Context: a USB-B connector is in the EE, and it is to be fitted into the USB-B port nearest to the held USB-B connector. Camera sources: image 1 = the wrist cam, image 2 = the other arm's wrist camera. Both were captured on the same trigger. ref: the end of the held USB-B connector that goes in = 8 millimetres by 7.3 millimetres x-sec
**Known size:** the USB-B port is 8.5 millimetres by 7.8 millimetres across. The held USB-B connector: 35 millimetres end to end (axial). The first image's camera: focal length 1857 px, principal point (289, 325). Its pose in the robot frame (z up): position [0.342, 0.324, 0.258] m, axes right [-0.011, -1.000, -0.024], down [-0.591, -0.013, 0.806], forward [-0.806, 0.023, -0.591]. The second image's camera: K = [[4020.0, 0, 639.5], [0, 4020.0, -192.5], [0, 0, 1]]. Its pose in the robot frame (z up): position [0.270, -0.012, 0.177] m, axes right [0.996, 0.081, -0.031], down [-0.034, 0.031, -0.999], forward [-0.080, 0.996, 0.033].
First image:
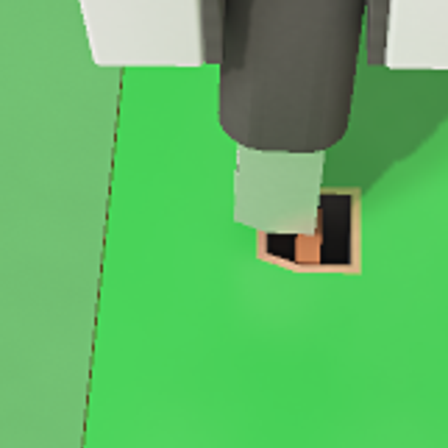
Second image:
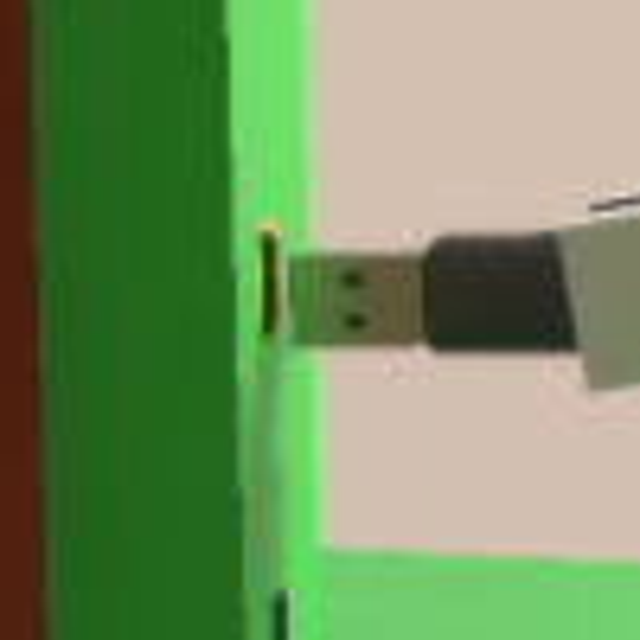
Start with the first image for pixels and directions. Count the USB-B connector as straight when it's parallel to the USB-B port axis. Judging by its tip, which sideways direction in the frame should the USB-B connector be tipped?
Right
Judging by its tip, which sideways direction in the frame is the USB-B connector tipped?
Left
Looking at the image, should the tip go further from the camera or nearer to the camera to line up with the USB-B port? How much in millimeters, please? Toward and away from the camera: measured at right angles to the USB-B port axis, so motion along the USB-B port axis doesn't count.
Nearer, 2 mm
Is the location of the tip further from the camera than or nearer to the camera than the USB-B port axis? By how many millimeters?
Further, 2 mm
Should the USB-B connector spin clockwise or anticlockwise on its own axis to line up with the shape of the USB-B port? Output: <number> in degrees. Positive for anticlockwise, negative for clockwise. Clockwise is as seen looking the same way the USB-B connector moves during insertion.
-1
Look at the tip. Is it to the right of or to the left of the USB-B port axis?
Left
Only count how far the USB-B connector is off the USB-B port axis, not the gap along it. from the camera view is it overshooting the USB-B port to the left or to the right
to the left
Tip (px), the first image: (274, 200)
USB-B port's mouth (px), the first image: (309, 229)
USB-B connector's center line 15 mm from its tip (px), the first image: (285, 87)
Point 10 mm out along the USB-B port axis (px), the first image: (310, 156)
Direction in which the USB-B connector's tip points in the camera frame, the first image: [-0.07, 0.59, 0.81]
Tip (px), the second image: (299, 297)
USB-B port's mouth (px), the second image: (269, 280)
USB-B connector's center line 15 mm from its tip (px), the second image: (470, 294)
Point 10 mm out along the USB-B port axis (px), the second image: (386, 277)
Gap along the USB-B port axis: 2 mm
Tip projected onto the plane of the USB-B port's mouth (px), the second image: (277, 297)
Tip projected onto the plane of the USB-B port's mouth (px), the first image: (274, 213)
